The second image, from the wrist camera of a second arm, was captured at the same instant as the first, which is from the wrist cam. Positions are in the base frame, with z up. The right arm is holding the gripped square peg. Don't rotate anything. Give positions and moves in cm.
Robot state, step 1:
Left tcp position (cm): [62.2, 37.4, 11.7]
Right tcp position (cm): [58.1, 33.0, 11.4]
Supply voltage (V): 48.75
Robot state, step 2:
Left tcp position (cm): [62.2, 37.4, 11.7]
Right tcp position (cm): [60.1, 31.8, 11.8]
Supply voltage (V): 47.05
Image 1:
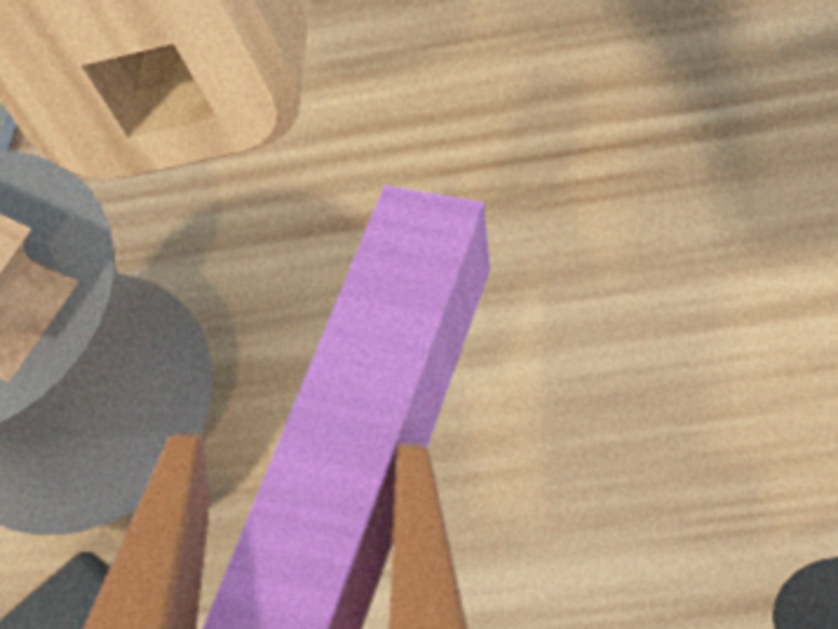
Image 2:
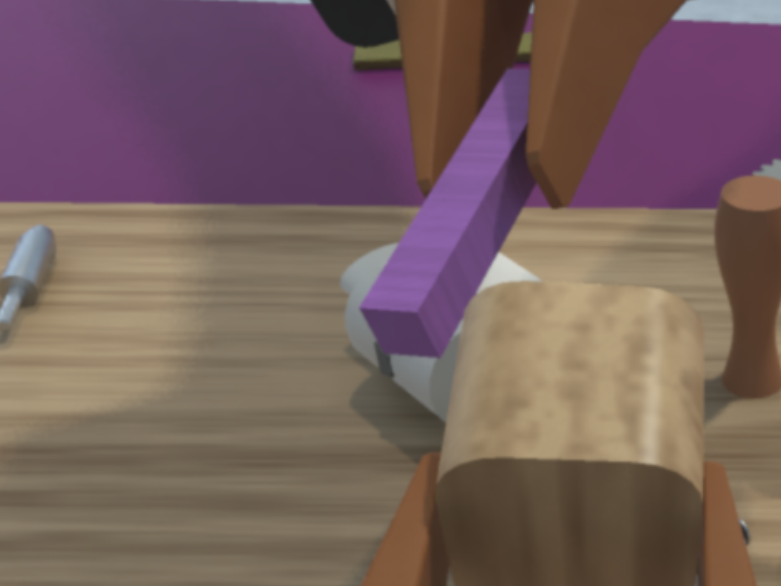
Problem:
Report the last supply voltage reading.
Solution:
47.05 V
